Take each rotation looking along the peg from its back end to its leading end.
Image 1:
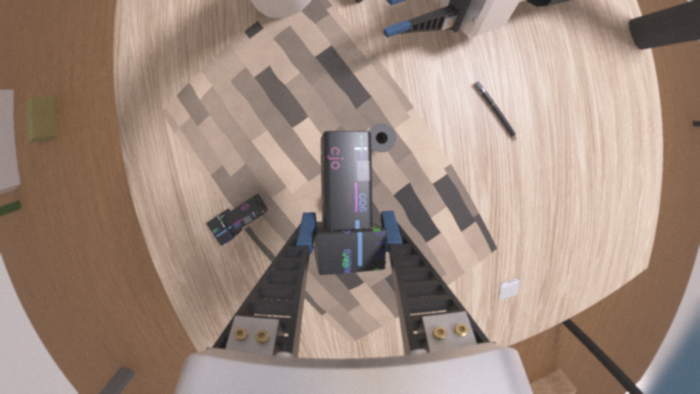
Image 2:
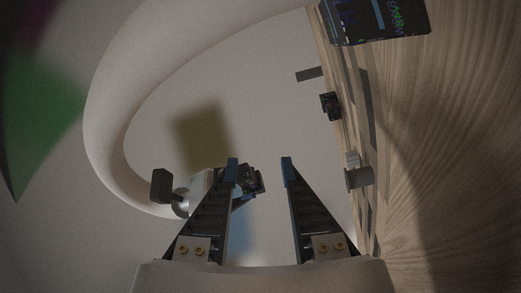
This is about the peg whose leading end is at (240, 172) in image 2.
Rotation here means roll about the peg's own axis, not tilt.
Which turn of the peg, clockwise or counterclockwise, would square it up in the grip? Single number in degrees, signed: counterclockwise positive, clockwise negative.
+11
